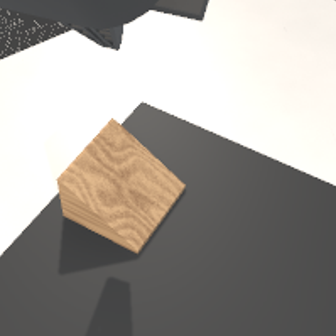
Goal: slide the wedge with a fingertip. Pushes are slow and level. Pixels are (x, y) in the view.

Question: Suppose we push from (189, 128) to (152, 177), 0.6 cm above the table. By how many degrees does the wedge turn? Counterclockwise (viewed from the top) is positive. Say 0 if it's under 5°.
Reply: -13
